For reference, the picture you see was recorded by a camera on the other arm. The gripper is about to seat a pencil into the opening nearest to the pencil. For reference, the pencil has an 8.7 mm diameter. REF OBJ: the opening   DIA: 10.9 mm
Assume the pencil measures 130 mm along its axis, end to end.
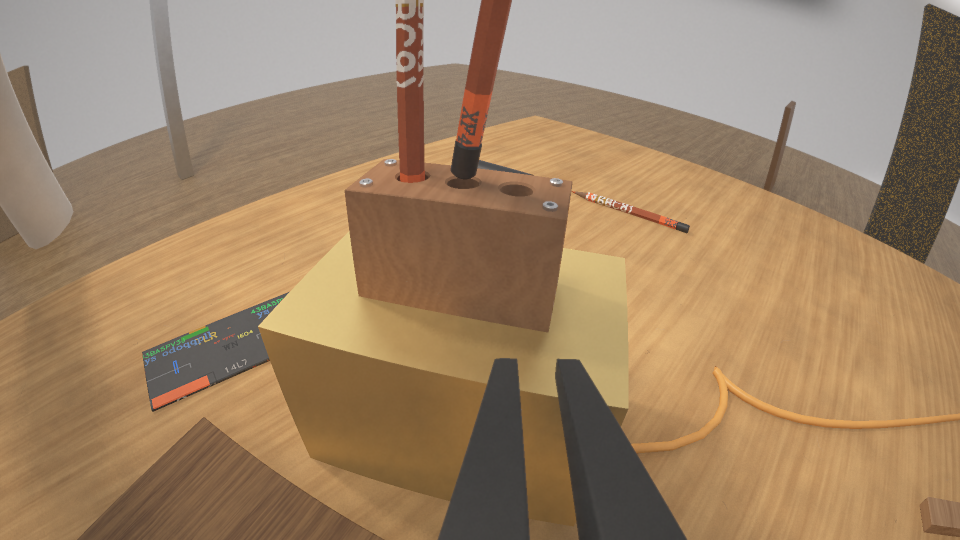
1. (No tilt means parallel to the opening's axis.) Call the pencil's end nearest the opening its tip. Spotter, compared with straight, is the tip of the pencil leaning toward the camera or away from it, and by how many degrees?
Away from the camera, 12°
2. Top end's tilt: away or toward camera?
toward
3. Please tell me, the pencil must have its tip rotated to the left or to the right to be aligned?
To the right.
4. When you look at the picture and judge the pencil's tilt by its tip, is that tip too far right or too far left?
The tip is too far left.
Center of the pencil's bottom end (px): [463, 173]
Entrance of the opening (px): [463, 181]
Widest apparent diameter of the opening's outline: 32 px
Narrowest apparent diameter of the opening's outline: 12 px
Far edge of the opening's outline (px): [463, 175]
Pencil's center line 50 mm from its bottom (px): [490, 29]
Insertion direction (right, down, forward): [-0.03, 0.83, 0.56]
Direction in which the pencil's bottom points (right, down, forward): [-0.17, 0.69, 0.70]
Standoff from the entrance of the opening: 2.9 mm
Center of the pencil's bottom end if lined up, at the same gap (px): [463, 173]
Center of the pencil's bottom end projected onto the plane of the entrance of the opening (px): [462, 181]
